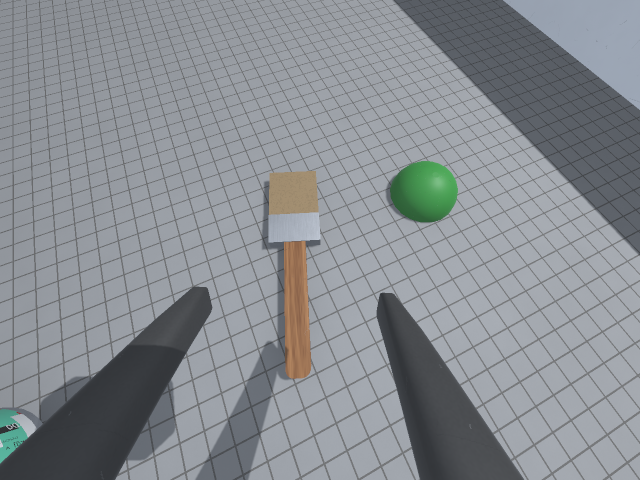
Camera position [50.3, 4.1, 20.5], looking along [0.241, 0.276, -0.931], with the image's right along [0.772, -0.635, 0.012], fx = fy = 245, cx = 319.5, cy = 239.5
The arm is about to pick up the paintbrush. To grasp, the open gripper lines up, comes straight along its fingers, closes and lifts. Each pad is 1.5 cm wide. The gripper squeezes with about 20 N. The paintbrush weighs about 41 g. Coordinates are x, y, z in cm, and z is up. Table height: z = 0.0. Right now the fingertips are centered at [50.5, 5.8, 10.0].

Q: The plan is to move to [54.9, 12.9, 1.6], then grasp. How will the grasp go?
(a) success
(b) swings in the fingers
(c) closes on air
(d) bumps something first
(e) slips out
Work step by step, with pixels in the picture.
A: Open fingertips: [253, 213] and [334, 216]
Their height above the table: 1.6 cm
Way in: clear.
The fingers overlap it by 0.4 cm from their tips.
Width at the pads: 4.4 cm
Once gripped, the pads press on it about 5° from head-on.
Weight: about 41 g
Center of mass: [295, 243]
The pads can hold that.
Answer: a
